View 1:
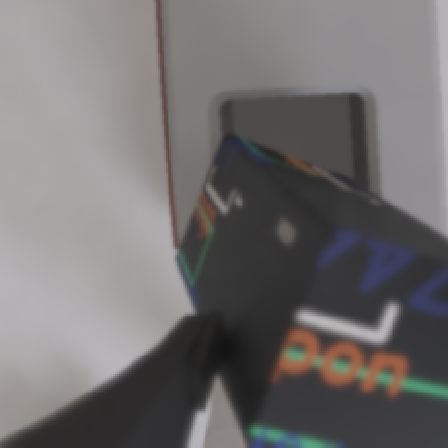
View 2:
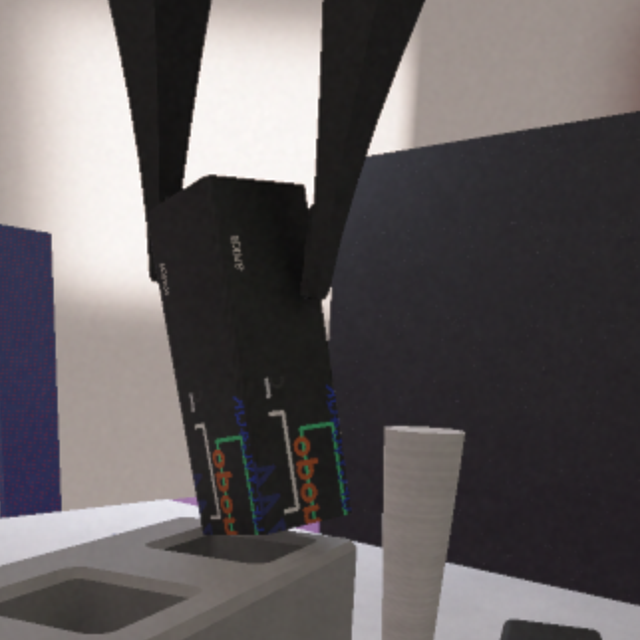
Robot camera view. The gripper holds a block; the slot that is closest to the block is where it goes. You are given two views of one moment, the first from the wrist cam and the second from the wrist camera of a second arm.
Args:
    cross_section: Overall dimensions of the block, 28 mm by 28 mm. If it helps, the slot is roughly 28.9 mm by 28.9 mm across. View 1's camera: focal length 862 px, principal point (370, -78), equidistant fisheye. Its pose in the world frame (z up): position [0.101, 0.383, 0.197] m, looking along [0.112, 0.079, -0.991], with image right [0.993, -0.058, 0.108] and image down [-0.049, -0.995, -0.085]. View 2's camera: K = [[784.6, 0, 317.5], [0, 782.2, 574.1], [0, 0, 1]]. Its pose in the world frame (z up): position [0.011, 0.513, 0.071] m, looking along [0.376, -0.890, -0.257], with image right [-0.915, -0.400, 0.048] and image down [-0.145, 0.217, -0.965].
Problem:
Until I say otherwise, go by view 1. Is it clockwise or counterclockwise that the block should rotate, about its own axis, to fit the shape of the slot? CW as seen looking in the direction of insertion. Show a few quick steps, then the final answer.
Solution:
Across its tip, its midline runs from (239, 286) to (291, 156)
Matched to the slot, that would run from (270, 289) to (259, 152)
So it's rolled about 26° clockwise
=> counterclockwise

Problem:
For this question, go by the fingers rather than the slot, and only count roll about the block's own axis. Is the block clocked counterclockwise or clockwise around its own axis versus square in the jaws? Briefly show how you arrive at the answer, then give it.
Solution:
Across its tip, its midline runs from (239, 286) to (291, 156)
Square in the fingers, that would run from (270, 289) to (260, 152)
So it's rolled about 26° clockwise
=> clockwise

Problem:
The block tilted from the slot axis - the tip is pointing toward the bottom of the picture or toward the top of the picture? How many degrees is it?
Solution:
down, 1 degree

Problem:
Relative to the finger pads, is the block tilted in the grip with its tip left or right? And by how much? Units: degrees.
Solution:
left, 16 degrees

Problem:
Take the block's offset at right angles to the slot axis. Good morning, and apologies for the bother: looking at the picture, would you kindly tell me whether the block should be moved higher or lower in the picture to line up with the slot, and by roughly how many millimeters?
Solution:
Higher, by 9.8 mm

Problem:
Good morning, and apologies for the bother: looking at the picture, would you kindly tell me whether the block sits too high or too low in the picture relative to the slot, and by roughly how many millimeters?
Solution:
Too low, by 9.8 mm

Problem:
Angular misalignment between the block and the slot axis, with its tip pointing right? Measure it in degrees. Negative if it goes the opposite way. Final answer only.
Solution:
-12

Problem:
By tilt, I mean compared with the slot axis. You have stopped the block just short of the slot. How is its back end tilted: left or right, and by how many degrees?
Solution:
Right, 12°

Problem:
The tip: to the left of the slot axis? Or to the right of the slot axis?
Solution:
left

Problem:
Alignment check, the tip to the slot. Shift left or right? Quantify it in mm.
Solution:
right, 6.2 mm
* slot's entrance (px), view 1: (296, 169)
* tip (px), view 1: (265, 222)
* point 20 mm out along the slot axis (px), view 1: (299, 192)
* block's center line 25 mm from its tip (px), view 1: (294, 256)
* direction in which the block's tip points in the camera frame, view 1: [-0.31, 0.10, 0.94]
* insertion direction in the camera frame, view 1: [-0.11, 0.08, 0.99]
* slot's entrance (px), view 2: (233, 542)
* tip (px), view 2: (276, 523)
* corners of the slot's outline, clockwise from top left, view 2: (149, 545), (213, 525), (312, 539), (258, 562)
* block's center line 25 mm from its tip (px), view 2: (260, 423)
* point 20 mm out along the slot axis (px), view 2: (235, 460)
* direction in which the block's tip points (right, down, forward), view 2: [0.15, 0.97, 0.18]
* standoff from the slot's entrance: 3.9 mm
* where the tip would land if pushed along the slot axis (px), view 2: (276, 539)
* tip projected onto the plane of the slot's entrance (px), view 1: (265, 217)

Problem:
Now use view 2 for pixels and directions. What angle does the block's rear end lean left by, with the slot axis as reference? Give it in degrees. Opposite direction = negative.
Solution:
11

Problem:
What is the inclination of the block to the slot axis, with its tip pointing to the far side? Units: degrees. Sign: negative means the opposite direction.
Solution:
-5

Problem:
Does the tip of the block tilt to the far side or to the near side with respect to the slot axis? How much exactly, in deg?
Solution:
near side, 5 degrees
